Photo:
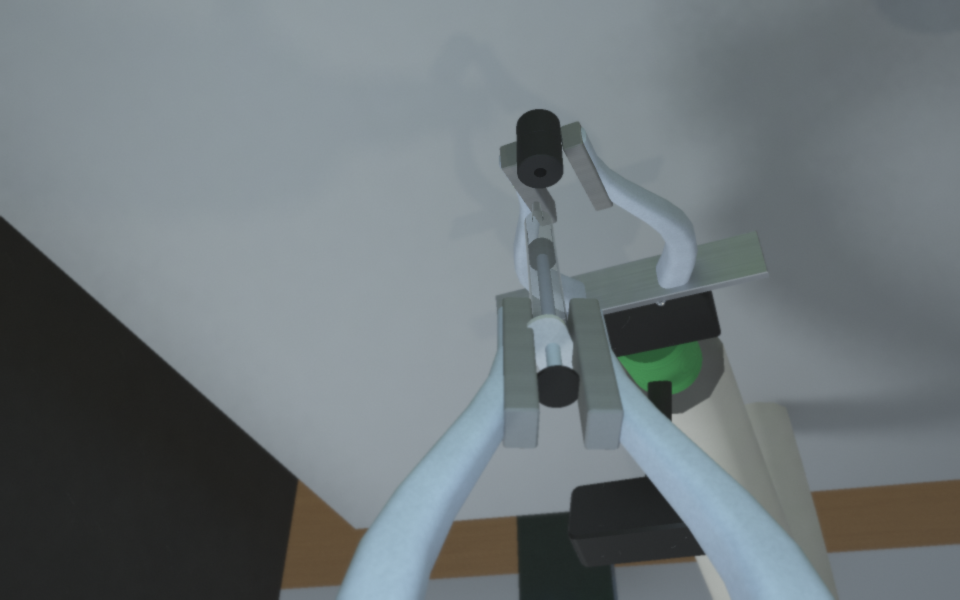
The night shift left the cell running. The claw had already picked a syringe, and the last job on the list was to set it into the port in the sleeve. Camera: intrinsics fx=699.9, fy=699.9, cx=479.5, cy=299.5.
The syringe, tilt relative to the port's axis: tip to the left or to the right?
Left
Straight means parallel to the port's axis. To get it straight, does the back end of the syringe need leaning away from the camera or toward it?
Away from the camera
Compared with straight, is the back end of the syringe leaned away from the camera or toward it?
Toward the camera
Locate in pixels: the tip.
(536, 205)
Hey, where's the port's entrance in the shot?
(540, 172)
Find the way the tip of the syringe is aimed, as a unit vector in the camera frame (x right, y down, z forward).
[0.02, -0.53, 0.85]
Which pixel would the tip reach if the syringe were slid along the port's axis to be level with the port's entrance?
(535, 183)
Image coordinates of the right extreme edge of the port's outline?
(546, 172)
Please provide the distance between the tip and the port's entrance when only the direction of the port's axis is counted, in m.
0.0106 m
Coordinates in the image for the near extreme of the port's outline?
(540, 167)
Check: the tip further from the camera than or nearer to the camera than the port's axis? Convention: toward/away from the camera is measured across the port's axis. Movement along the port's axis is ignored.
Further
